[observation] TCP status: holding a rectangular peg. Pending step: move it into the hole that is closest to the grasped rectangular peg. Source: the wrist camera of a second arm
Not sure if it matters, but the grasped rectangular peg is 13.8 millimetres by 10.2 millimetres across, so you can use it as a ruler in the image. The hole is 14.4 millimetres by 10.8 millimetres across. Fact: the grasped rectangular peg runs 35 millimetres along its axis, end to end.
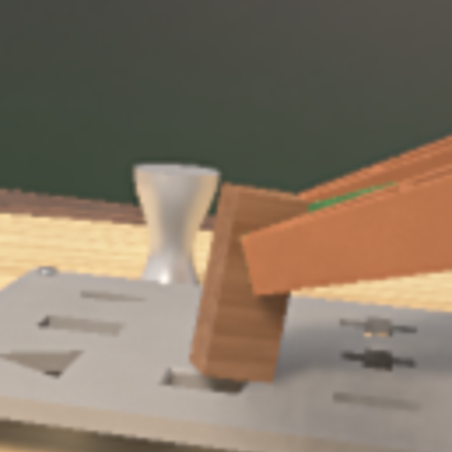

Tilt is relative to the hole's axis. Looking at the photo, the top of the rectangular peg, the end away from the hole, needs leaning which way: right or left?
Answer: left

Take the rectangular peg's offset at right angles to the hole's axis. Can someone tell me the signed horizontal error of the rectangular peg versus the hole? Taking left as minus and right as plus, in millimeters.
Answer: +4.6 mm

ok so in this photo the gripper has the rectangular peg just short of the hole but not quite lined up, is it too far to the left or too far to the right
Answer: too far to the right
